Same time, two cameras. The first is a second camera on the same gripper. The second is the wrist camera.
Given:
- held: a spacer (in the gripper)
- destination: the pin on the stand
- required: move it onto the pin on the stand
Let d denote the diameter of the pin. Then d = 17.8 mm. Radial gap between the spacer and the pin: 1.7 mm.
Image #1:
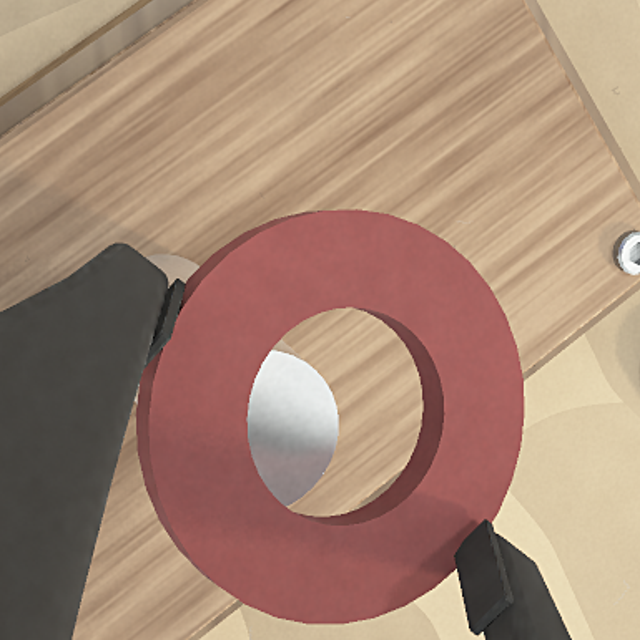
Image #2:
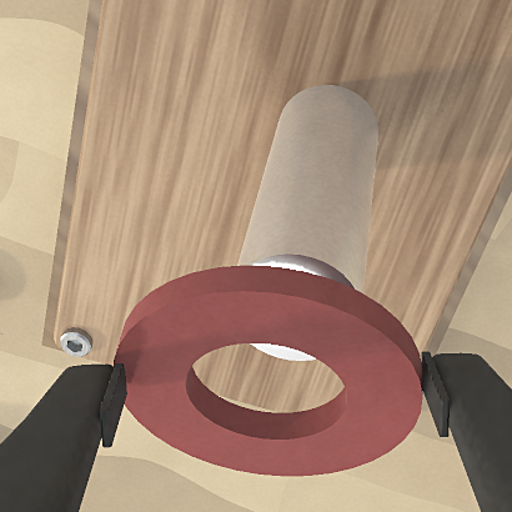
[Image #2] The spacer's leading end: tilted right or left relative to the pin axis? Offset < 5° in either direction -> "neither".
neither
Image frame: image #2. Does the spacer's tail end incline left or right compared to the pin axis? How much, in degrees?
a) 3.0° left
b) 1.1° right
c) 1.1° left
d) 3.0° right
d
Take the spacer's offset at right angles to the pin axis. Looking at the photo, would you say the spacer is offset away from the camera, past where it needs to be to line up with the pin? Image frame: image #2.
Yes
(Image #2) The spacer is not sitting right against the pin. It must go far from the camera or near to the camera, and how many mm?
Near to the camera, by 7.1 mm.
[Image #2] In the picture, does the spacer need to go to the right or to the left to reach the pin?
It needs to go to the right.
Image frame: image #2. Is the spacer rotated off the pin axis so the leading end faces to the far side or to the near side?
near side
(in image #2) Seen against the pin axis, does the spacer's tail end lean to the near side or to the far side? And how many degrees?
11.4° to the far side
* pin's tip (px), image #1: (256, 434)
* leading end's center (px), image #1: (330, 410)
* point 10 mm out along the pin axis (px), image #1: (283, 467)
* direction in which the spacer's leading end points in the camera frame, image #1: [-0.41, 0.00, 0.91]
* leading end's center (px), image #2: (269, 367)
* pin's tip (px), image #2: (294, 309)
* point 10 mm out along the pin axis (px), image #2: (285, 358)
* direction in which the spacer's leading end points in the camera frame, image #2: [0.11, -0.71, 0.70]
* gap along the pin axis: 4.2 mm
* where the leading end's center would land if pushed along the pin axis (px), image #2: (273, 346)
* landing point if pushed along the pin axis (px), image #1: (317, 398)
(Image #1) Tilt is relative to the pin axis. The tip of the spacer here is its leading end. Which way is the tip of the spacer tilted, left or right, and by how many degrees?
Left, 6.8 degrees
